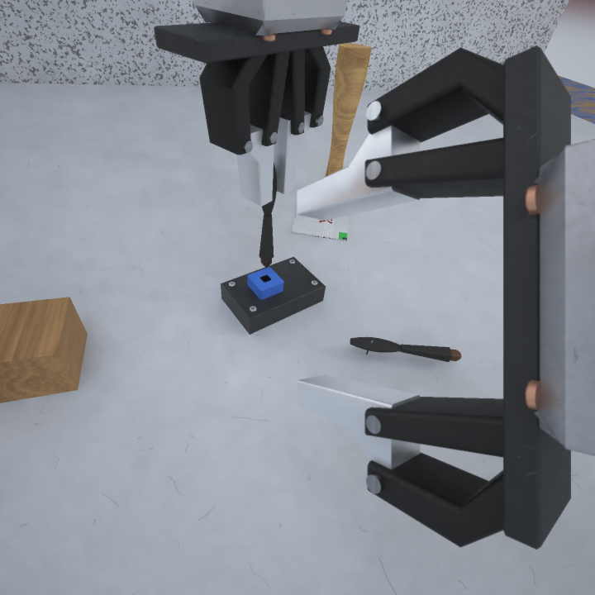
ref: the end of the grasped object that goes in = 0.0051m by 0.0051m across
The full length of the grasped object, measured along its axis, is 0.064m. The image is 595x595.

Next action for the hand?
Twist the grasped object 4° clockwise, as seen from its rear end. Then slide it straight in.
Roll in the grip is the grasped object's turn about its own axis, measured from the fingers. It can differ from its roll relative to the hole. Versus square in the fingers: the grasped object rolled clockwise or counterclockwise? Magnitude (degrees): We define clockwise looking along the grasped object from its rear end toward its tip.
Can't tell exactly from this view: somewhere between 46° clockwise and 3° clockwise. A closer look or another angle would help.
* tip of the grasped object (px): x=266, y=265
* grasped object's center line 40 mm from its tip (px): x=268, y=205
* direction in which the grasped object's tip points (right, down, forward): [-0.09, 0.72, 0.69]
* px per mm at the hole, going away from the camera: 1.1
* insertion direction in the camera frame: [-0.09, 0.72, 0.69]
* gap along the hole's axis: 10.6 mm
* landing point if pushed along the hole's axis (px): x=265, y=278
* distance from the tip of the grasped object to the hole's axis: 0.1 mm
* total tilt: 0°
